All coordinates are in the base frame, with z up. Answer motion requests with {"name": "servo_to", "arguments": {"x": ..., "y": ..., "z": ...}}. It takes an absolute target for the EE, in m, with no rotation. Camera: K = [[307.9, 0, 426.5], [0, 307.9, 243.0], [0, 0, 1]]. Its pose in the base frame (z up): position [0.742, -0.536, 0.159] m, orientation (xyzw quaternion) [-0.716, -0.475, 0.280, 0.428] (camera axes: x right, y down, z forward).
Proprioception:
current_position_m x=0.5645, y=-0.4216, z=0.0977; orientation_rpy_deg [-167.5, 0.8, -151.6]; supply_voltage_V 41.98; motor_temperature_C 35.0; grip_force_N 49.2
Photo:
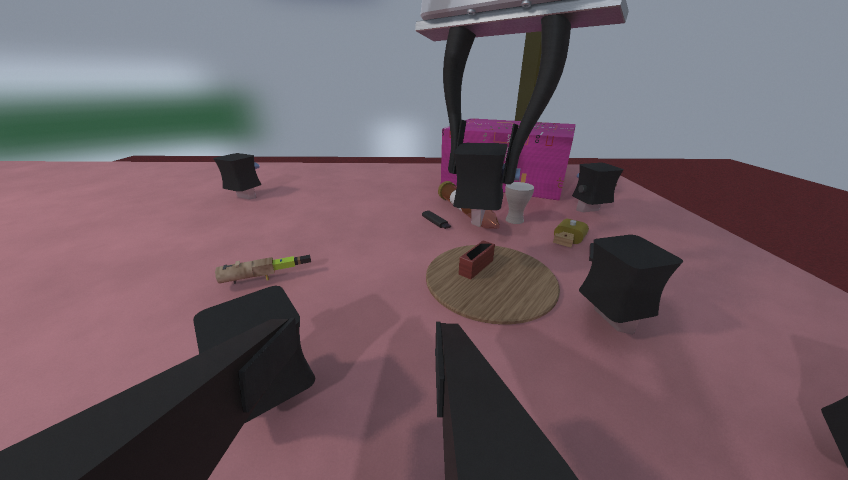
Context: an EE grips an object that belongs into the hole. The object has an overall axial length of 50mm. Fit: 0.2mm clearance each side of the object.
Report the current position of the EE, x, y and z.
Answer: x=0.5645, y=-0.4216, z=0.0977
